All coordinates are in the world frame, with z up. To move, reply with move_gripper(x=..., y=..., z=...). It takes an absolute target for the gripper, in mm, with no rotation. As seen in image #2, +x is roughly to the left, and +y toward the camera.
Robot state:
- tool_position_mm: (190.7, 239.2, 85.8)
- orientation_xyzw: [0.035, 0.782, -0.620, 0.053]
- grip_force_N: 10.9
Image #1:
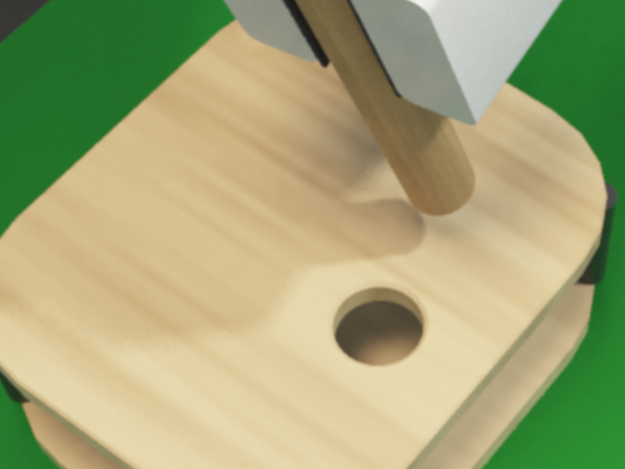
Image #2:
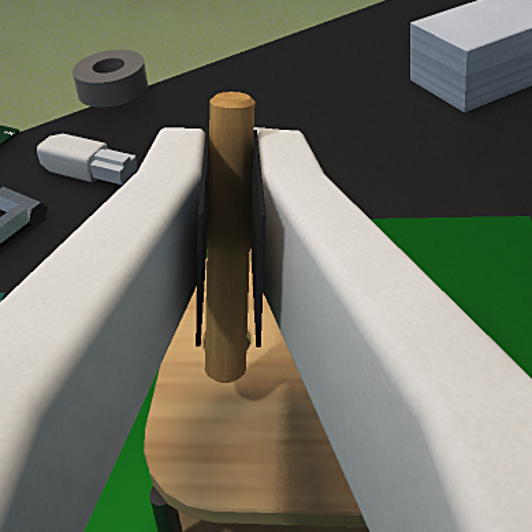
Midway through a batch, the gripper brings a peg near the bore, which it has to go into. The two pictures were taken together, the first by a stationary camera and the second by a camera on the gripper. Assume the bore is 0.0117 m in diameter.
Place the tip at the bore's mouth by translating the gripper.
move_gripper(x=191.5, y=222.1, z=77.1)
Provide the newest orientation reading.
[0.035, 0.782, -0.620, 0.053]
